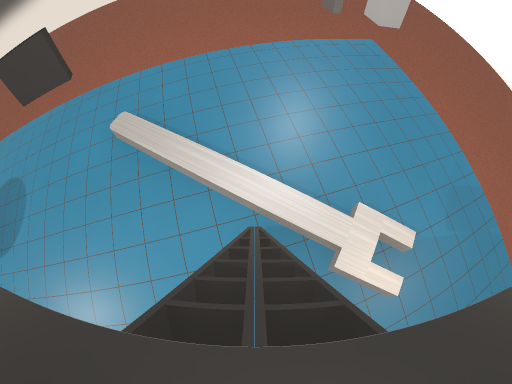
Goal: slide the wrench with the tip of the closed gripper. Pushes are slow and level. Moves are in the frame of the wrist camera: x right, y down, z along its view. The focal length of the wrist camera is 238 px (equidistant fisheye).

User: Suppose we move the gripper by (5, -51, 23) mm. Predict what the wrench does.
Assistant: It slides, and turns counterclockwise by about 10° (seen from above).

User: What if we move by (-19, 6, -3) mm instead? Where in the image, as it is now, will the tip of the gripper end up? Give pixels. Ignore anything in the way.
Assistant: (223, 250)
